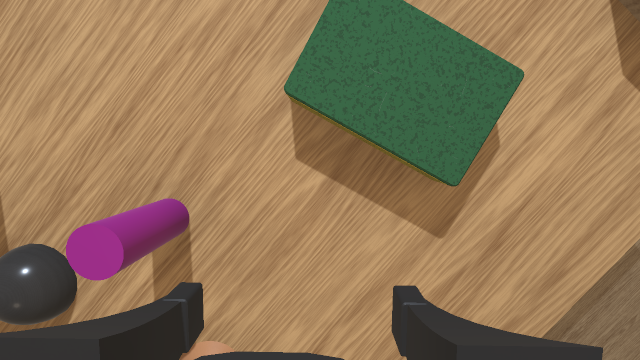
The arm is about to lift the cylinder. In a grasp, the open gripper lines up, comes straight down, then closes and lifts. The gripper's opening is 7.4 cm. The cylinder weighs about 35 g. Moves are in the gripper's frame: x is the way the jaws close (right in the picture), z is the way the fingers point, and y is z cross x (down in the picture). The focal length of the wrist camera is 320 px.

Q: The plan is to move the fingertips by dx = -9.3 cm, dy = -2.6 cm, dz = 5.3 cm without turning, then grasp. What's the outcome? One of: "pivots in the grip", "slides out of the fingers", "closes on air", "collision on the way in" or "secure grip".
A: secure grip
